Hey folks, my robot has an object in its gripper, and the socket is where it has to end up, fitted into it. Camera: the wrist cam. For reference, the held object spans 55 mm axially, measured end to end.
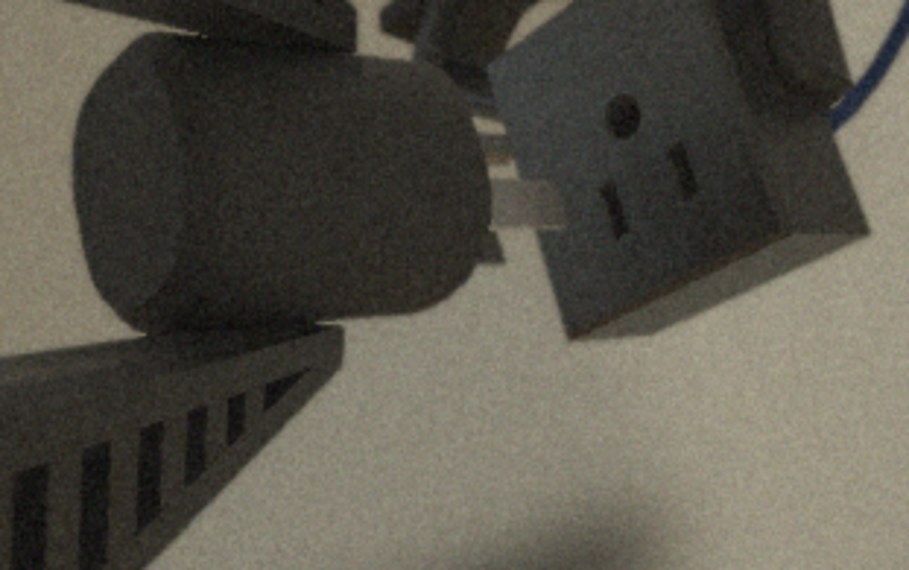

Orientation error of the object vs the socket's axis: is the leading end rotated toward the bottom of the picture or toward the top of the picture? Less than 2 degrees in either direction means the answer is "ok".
ok
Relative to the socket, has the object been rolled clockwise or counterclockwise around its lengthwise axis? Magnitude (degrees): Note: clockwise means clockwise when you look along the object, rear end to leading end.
counterclockwise, 1 degree
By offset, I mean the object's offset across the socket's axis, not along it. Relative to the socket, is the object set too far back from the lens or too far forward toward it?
Too far back from the lens, 10.3 mm.
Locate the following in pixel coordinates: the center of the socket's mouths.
(635, 156)
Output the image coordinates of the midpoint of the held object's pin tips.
(517, 190)
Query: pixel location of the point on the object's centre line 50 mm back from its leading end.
(170, 183)
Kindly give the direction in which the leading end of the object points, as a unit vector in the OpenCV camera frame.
[0.71, 0.00, 0.70]
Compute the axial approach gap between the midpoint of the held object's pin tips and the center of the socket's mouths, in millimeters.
11.7 mm
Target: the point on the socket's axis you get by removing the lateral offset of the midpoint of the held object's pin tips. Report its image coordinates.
(577, 151)
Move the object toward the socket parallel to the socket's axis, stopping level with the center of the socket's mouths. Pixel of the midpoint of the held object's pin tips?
(576, 193)
